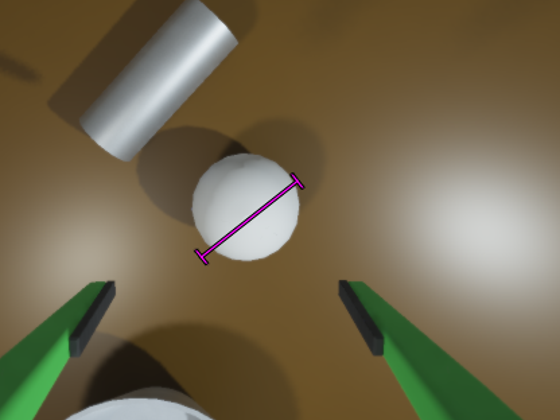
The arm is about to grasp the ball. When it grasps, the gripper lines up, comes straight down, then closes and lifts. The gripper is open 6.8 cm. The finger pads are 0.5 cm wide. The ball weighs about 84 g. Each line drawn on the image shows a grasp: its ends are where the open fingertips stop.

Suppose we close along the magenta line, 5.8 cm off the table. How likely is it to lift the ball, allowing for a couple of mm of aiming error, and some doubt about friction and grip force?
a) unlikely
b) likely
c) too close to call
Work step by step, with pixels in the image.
Open fingertips: [201, 257] and [297, 181]
Way in: clear.
The fingers overlap it by 0.6 cm from their tips.
They meet a corner or a slope.
That's too steep for friction to hold.
Answer: a
